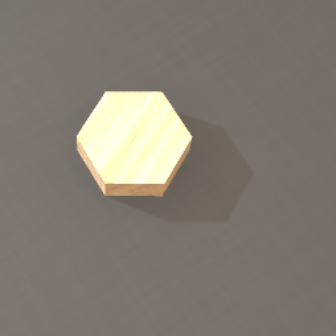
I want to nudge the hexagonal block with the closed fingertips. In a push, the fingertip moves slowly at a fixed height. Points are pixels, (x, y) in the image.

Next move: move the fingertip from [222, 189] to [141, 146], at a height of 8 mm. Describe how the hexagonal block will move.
It slides along with almost no turn.
